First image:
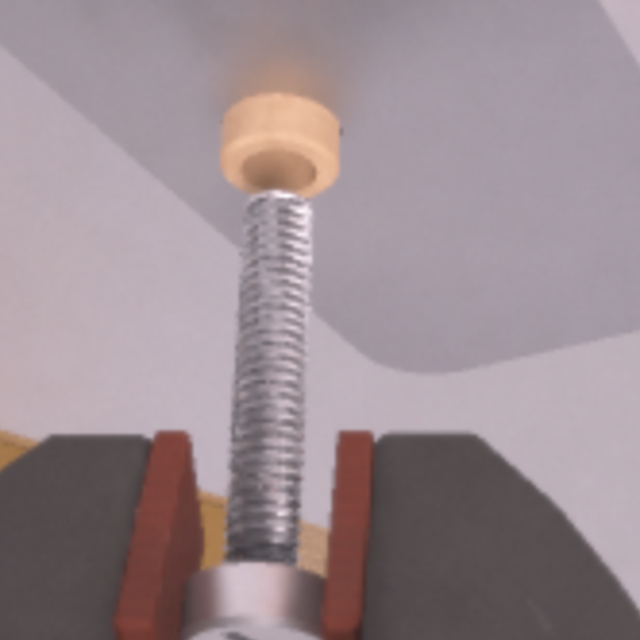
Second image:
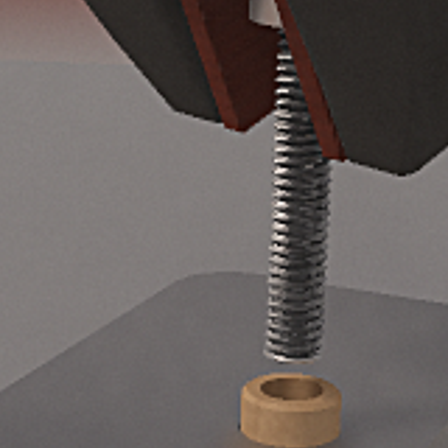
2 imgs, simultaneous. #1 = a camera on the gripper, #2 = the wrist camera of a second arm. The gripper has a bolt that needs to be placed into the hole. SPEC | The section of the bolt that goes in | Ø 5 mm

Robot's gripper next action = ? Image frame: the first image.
It's lined up and straight, so push it straight in.
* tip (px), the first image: (278, 207)
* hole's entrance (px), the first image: (279, 171)
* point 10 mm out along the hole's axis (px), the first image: (272, 294)
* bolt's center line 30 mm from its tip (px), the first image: (258, 619)
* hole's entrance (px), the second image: (291, 389)
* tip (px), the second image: (293, 354)
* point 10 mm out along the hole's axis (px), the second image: (297, 275)
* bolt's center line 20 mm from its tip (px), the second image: (304, 120)
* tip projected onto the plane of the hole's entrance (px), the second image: (291, 388)
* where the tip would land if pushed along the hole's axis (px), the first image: (280, 171)
